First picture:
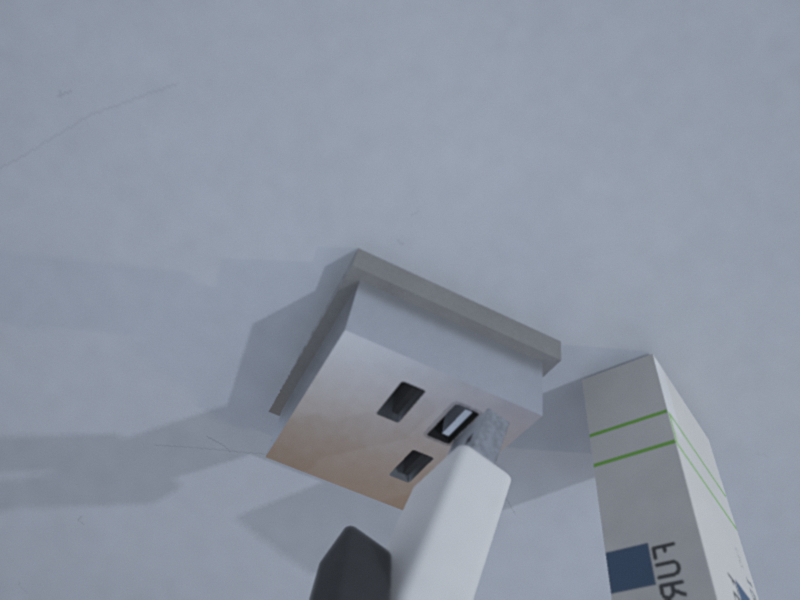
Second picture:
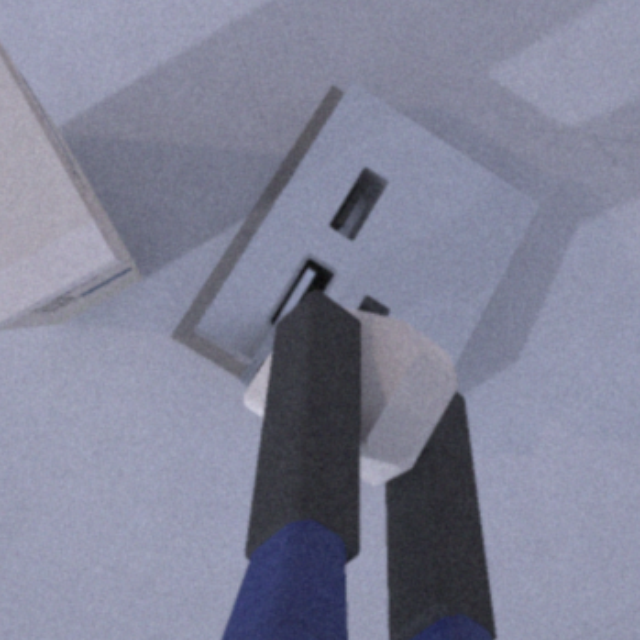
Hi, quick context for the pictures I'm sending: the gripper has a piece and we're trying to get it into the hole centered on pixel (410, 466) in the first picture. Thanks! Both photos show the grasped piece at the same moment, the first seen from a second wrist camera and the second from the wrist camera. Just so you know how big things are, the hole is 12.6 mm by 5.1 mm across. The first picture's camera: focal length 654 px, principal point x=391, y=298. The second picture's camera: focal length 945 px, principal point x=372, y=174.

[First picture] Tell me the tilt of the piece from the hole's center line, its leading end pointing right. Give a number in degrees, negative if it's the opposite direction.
13
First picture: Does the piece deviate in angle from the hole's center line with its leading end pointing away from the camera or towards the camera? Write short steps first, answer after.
If it were straight, the piece would be seen about 55° from end-on
It's seen about 47° from end-on
Its back end leans 55 - 47 = 8° towards the camera, so its leading end points away from the camera
Final answer: Away
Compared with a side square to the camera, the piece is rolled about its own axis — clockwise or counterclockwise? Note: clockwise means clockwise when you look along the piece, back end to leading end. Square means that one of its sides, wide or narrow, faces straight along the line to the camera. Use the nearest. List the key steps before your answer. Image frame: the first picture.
Across its leading end, its midline runs from x=470, y=424 to x=491, y=439
Square to the camera, that would run from x=468, y=426 to x=493, y=436
So it's rolled about 18° clockwise
Final answer: Clockwise
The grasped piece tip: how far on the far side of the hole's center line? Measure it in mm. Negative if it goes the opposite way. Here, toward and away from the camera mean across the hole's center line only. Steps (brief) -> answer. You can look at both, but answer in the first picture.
The first picture: leading end at x=480, y=431, hole at x=410, y=466
The second picture: leading end at x=270, y=354, hole at x=359, y=203
Let g be the gap along the axis, d the offset away from the first picture's camera, and s the offset to the right in the first picture
s ≈ 12.5 mm
In the first picture it looks -8.0 mm out along the axis: 0.85 g + 0.52 d - 0.03 s = -8.0
In the second picture it looks 9.3 mm across the axis (down is positive): -0.68 d - 0.74 s = 9.3
Solving: g = 7.7 mm, d = -27.3 mm
Final answer: -27.3
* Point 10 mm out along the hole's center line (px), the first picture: x=403, y=509
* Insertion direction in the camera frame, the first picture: [0.16, -0.68, 0.71]
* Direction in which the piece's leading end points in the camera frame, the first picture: [0.38, -0.53, 0.76]
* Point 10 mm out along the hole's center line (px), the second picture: x=373, y=192
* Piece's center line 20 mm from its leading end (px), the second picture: x=320, y=374
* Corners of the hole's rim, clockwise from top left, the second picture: x=364, y=165, x=389, y=181, x=353, y=242, x=327, y=226
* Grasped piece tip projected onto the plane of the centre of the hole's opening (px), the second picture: x=263, y=356
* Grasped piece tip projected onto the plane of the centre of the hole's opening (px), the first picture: x=483, y=396
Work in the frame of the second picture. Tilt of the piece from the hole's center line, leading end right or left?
Left
